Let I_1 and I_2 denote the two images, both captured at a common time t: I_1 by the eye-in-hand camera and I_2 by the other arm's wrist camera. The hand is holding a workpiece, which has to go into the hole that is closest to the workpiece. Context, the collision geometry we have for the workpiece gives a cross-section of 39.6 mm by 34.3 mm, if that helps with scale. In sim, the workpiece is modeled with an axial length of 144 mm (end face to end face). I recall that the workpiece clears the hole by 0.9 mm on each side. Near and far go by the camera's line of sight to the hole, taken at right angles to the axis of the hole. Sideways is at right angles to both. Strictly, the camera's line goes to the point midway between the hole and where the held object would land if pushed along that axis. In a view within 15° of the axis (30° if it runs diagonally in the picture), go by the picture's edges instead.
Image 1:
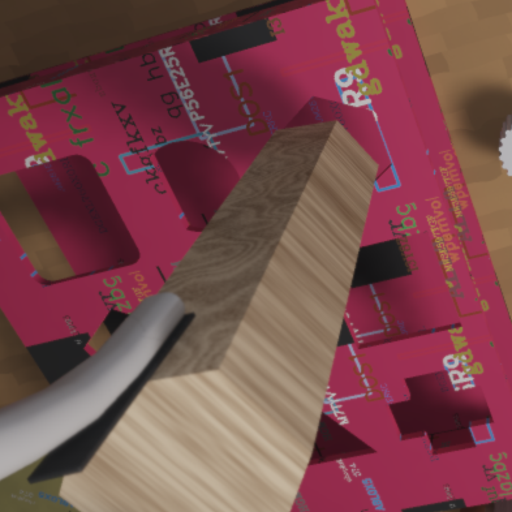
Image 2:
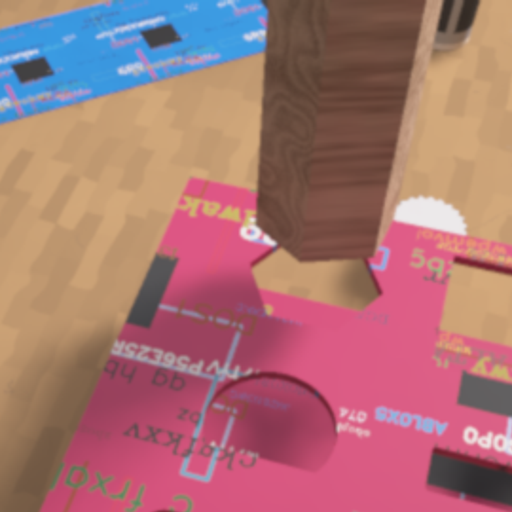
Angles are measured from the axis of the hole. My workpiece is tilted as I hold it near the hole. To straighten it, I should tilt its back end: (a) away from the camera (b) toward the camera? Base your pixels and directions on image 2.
b
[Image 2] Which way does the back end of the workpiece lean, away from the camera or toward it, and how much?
Away from the camera, 7.5 degrees.
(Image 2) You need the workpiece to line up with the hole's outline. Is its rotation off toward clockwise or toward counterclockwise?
It's off toward counterclockwise.
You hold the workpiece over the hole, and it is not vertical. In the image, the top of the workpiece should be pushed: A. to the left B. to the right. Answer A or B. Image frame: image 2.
B
